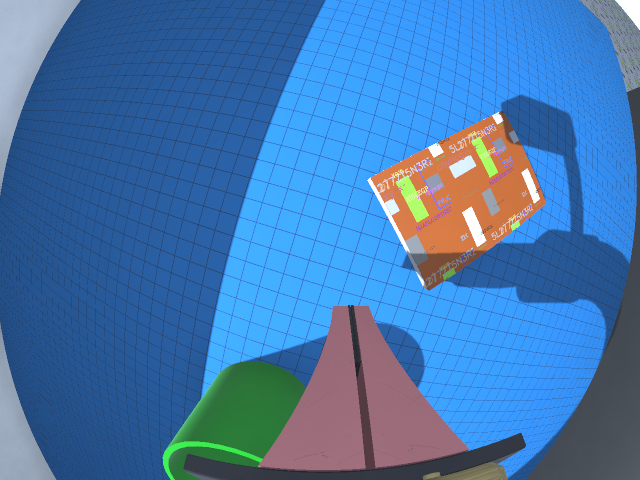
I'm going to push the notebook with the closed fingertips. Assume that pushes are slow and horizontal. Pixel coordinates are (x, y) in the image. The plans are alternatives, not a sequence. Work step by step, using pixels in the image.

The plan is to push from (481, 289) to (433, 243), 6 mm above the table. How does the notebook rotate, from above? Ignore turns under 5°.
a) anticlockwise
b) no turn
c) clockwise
Center of mass: (472, 191)
Looking along the push, its line passes 48 mm left of the center of mass.
Pushing on the left turns it clockwise.
Answer: c

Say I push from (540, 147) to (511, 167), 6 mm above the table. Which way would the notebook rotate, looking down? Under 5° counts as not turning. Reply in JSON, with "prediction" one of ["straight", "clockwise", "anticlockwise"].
Center of mass: (472, 191)
Looking along the push, its line passes 1 mm left of the center of mass.
That leaves almost no lever to turn it.
Answer: {"prediction": "straight"}

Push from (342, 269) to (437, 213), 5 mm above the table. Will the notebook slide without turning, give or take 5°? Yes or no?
Center of mass: (472, 191)
The line of the push goes through the center of mass.
That leaves almost no lever to turn it.
Answer: Yes

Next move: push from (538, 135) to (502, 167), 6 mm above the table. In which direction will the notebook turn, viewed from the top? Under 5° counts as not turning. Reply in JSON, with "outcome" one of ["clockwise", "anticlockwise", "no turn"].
Center of mass: (472, 191)
Looking along the push, its line passes 1 mm left of the center of mass.
That leaves almost no lever to turn it.
Answer: {"outcome": "no turn"}

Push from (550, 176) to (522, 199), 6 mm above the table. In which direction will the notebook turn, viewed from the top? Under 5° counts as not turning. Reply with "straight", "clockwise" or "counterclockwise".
Center of mass: (472, 191)
Looking along the push, its line passes 27 mm left of the center of mass.
Pushing on the left turns it clockwise.
Answer: clockwise
